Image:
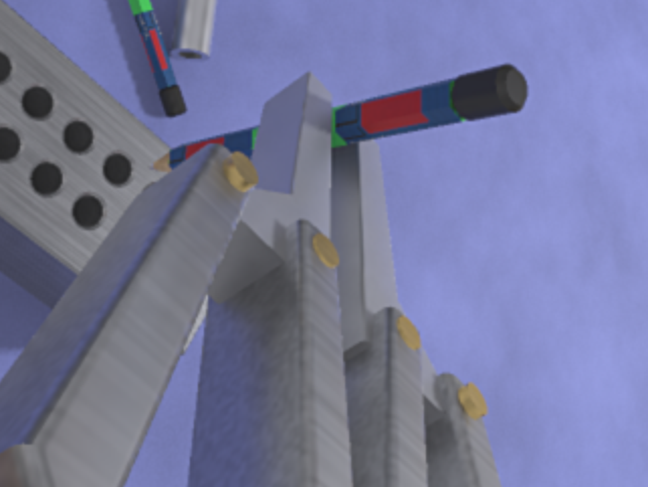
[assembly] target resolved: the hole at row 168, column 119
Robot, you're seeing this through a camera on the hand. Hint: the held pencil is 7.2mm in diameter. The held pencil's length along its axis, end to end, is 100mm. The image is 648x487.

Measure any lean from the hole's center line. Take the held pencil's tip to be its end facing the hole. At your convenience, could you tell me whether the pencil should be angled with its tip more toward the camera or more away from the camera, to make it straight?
Away
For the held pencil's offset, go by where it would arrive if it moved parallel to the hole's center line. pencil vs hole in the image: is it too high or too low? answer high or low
low
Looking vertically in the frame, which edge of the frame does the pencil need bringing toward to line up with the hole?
The top edge
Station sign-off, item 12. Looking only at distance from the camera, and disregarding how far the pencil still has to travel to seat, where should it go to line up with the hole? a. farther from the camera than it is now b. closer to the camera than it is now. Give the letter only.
a
